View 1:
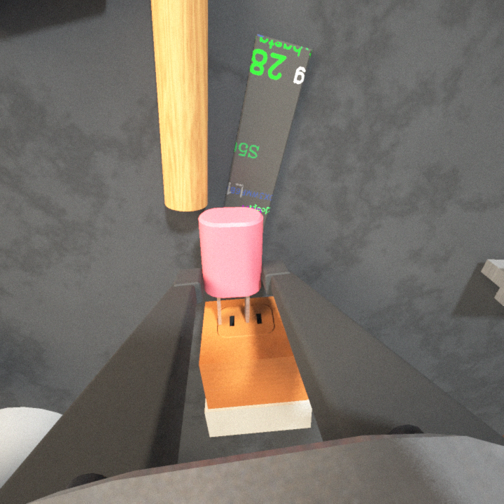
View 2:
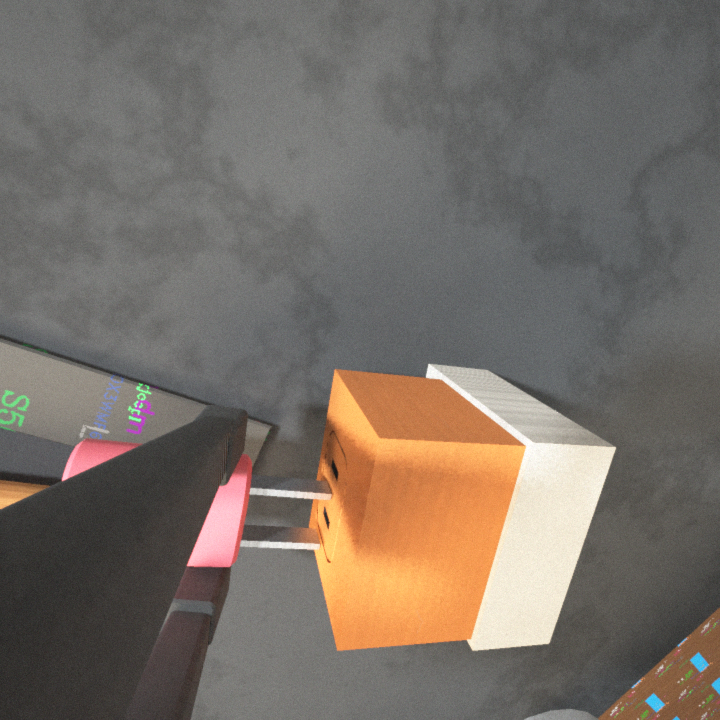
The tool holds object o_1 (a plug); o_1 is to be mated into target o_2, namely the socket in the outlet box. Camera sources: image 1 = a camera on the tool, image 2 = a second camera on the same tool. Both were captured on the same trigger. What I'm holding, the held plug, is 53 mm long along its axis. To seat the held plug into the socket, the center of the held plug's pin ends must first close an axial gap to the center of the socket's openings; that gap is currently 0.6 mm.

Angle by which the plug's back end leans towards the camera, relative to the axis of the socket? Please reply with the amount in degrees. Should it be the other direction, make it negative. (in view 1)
0
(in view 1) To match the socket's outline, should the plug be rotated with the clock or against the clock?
with
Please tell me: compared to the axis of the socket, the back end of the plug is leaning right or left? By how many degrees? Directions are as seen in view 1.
right, 4°
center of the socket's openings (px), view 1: [245, 319]
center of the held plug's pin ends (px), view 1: [233, 319]
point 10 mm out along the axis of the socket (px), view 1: [244, 303]
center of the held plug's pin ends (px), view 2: [324, 514]
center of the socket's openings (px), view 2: [330, 493]
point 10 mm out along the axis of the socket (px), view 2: [287, 493]
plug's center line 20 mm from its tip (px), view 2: [237, 509]
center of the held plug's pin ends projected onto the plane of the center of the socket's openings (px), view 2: [326, 514]
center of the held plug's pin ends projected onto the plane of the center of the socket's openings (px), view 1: [233, 320]
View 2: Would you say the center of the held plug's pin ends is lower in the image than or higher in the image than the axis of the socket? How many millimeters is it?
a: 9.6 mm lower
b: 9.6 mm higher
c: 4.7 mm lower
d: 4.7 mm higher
c
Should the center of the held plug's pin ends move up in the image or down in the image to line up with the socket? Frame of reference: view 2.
up
